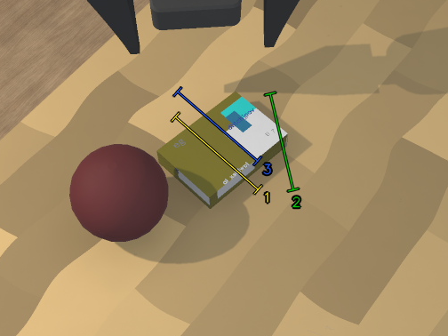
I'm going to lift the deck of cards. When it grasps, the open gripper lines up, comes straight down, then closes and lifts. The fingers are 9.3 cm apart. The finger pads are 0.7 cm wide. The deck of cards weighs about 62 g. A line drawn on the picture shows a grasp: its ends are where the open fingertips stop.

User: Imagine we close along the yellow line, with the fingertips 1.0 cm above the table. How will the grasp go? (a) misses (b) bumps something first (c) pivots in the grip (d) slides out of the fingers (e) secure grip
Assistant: e
